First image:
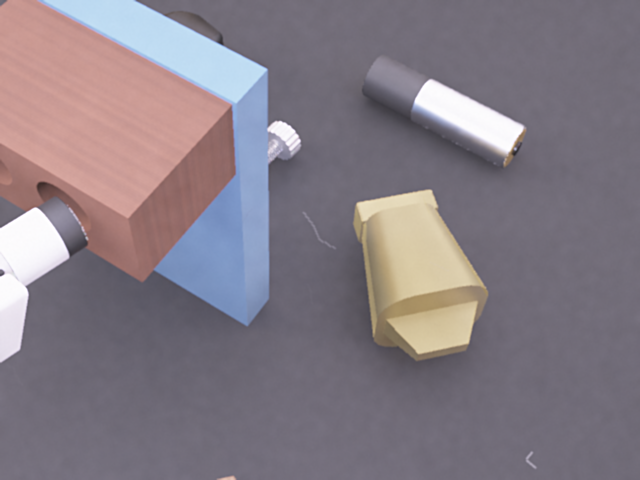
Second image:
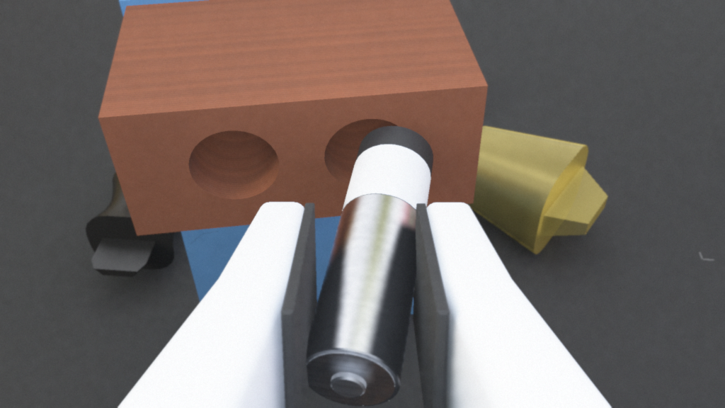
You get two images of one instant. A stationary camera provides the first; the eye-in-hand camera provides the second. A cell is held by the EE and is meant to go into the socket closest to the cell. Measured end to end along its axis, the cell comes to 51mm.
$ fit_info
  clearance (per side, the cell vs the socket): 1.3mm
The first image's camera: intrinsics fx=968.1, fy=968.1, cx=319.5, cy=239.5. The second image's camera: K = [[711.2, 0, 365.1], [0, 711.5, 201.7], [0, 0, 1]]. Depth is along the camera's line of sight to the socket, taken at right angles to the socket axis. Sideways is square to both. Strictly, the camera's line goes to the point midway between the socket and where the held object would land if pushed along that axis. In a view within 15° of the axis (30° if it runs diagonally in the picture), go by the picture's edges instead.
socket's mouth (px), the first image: (63, 206)
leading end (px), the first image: (72, 220)
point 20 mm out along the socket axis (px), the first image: (7, 264)
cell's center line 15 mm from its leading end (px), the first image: (18, 254)
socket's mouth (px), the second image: (368, 154)
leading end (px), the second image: (396, 154)
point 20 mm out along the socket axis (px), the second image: (382, 226)
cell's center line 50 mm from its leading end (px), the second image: (349, 380)
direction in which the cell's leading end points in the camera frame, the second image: [0.16, -0.68, 0.72]
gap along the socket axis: 2.5 mm
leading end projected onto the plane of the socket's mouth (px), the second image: (394, 146)
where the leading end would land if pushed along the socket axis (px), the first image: (78, 213)

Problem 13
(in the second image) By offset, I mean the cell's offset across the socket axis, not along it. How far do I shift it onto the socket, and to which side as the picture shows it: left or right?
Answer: 5.2 mm to the left

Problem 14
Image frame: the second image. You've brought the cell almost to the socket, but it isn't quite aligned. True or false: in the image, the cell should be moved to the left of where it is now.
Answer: True

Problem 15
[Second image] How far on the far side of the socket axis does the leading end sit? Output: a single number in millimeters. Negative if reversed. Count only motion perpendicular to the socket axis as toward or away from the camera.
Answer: -0.4

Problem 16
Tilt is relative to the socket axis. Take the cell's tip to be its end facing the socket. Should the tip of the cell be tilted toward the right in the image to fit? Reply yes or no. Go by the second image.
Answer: no
